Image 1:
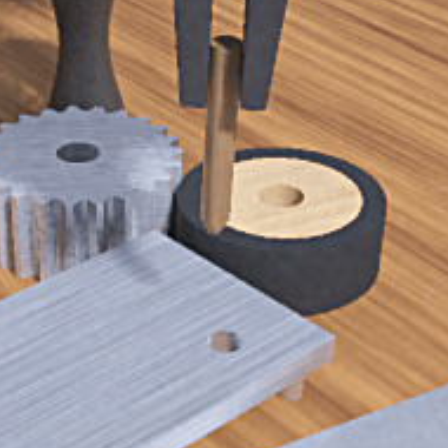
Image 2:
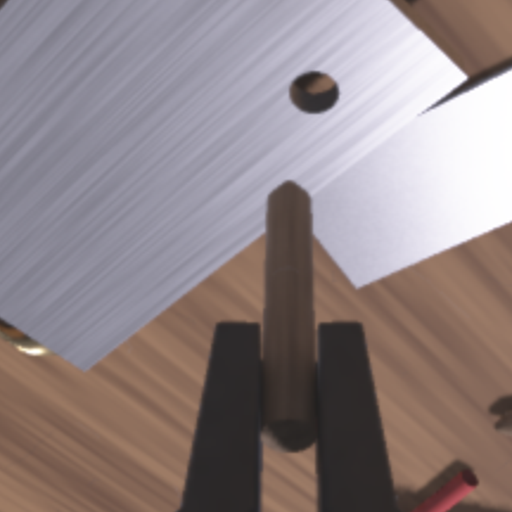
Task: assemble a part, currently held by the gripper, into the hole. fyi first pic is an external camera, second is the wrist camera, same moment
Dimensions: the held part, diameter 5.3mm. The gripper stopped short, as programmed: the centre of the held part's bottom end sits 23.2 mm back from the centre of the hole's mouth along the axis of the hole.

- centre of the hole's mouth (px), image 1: [225, 341]
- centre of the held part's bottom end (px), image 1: [214, 232]
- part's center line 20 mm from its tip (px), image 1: [220, 134]
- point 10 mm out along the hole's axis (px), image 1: [227, 298]
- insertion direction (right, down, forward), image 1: [0.02, 0.82, 0.57]
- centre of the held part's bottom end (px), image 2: [289, 185]
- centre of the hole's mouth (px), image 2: [314, 92]
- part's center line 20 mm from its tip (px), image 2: [289, 306]
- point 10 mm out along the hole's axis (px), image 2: [314, 133]
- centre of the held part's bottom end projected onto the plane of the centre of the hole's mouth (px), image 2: [293, 82]
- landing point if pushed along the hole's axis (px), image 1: [210, 336]

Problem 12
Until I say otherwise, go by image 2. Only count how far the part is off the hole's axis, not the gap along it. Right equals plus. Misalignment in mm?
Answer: -2.9 mm

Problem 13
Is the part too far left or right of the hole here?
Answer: left

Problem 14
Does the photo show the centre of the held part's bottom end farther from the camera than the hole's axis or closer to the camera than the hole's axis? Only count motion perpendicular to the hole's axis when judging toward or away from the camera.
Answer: closer

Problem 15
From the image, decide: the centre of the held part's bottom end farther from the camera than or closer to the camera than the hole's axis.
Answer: closer

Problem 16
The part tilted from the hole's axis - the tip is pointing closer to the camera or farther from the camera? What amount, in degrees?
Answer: 2° closer

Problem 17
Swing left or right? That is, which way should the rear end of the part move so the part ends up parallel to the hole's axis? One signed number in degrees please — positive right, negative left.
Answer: -1
